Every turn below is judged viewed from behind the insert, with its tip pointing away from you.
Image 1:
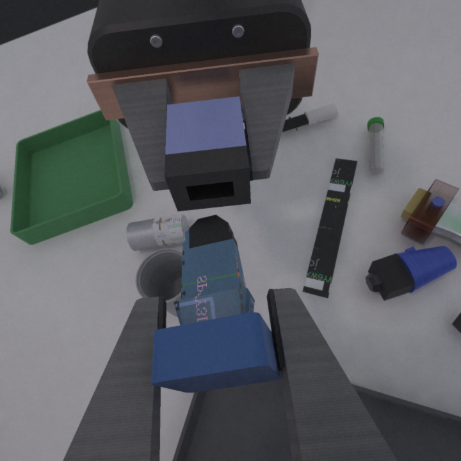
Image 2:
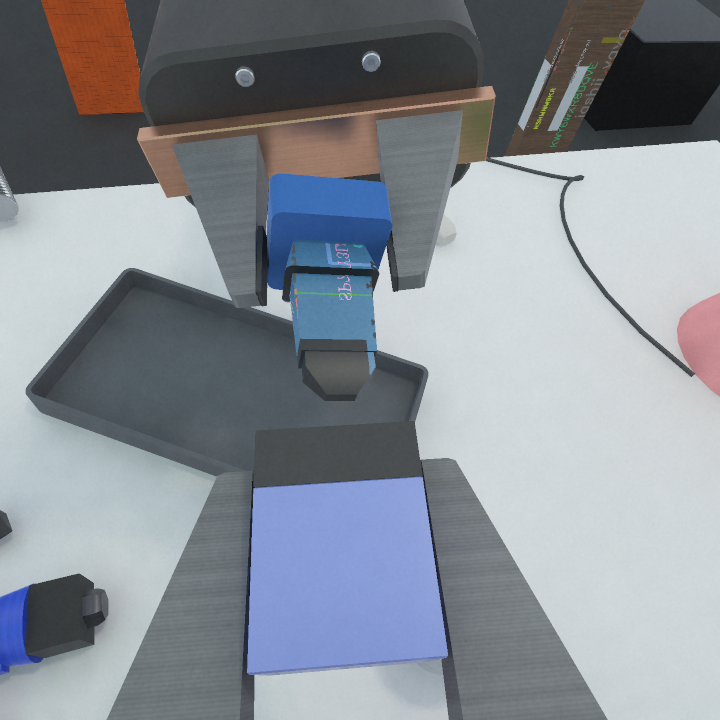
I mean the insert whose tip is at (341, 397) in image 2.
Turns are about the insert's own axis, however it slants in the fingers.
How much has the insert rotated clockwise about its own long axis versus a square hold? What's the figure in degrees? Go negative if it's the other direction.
-15

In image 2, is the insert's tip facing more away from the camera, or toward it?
toward
